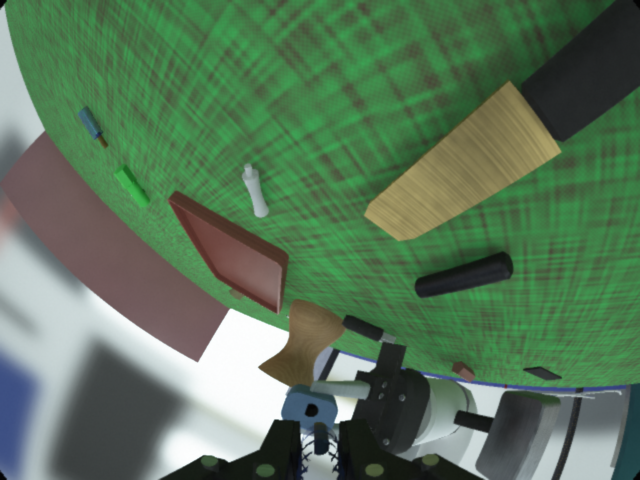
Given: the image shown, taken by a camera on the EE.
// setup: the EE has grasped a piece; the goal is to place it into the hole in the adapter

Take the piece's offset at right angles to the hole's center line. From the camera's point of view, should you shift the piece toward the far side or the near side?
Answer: The near side
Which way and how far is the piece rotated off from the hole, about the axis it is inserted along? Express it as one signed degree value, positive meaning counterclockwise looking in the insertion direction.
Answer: +18.1°
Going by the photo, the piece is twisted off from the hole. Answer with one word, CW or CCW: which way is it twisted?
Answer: CCW
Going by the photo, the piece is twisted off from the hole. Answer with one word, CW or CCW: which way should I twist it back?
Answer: CW
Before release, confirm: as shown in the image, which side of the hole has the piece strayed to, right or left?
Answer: Right
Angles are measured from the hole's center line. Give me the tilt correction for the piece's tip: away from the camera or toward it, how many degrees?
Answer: Away from the camera, 2.0°
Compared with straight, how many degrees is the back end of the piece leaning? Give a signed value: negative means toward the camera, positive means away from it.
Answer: +2.0°
